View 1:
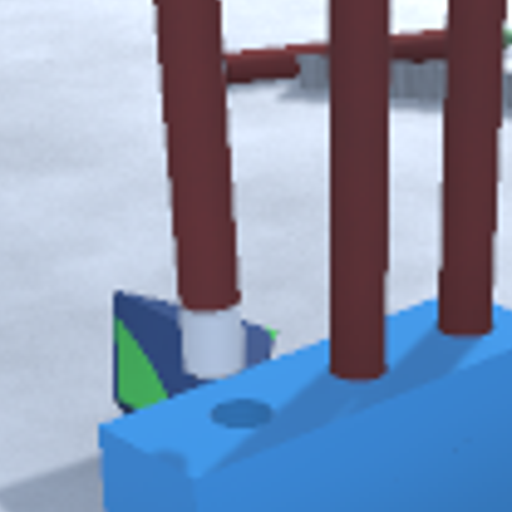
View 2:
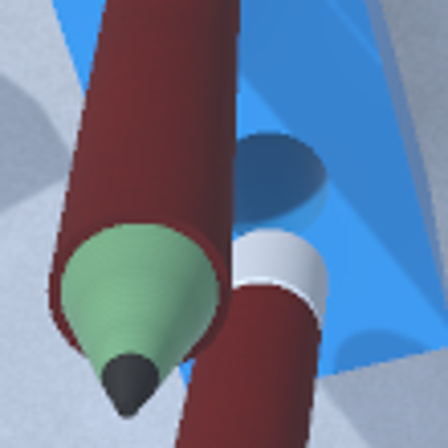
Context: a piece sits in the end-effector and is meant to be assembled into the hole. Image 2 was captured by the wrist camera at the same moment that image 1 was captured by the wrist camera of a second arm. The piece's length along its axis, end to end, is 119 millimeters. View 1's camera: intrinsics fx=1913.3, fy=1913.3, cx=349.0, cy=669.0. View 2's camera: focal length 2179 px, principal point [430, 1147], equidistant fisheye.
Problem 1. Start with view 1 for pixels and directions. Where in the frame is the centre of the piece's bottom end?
[215, 371]
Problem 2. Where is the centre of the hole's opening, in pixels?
[241, 413]
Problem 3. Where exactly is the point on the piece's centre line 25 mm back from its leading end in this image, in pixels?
[203, 222]
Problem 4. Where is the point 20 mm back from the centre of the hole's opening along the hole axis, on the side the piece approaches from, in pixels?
[238, 303]
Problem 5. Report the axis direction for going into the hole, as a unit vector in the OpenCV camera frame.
[0.00, 0.83, 0.56]
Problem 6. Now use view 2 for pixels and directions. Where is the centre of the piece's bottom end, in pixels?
[271, 276]
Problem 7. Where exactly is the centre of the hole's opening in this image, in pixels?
[267, 187]
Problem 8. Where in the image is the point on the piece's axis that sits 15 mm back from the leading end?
[257, 352]
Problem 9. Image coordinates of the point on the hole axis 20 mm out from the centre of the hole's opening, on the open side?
[267, 280]
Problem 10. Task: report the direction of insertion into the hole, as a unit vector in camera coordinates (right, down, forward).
[-0.06, -0.74, 0.67]
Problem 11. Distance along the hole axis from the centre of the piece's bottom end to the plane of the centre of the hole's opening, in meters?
0.009 m
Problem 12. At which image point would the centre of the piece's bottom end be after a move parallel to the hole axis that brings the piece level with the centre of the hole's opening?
[271, 234]
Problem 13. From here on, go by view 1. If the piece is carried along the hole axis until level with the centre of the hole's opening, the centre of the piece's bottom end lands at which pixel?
[217, 420]
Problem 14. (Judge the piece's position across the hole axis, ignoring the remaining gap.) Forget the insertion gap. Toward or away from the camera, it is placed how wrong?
Too much toward the camera
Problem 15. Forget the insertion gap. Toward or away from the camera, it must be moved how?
Away from the camera
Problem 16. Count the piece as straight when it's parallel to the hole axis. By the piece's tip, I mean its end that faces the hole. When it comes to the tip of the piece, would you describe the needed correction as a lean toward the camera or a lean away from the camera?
Away
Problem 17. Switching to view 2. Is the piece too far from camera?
Yes
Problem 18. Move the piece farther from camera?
No
